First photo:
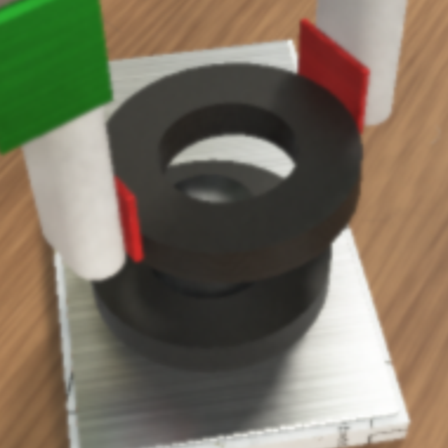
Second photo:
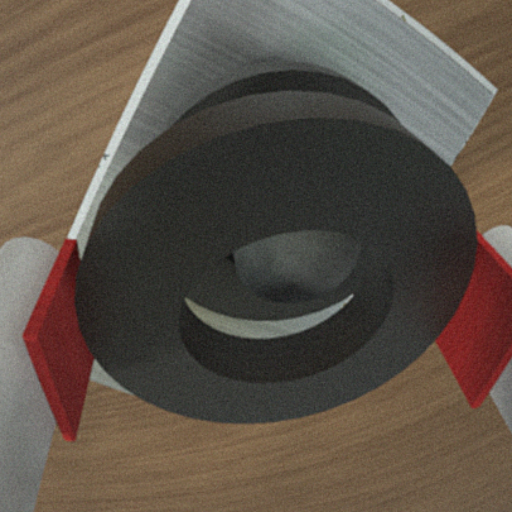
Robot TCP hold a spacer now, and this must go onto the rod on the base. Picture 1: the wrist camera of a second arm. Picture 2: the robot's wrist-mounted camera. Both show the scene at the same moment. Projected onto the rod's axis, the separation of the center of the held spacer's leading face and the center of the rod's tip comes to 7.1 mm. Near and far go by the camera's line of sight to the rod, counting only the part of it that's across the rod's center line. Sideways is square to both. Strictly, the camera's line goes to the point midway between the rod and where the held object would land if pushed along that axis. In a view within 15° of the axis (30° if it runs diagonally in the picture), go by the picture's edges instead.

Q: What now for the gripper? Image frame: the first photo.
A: Tilt the spacer's back end 2° right, pivoting on its leading end. Shift the spacer 5.2 mm left. Then slide it straight on.
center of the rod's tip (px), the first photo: (208, 210)
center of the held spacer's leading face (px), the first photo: (229, 182)
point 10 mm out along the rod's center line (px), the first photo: (206, 180)
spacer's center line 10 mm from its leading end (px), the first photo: (227, 150)
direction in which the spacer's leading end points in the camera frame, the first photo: [0.05, 0.61, 0.79]
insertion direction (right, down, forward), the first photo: [0.01, 0.60, 0.80]
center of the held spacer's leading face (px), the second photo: (277, 274)
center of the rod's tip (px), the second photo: (299, 254)
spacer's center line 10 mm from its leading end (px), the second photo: (290, 320)
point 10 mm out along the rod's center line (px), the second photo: (313, 292)
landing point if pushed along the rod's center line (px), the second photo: (271, 248)
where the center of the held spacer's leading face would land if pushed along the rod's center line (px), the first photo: (230, 204)
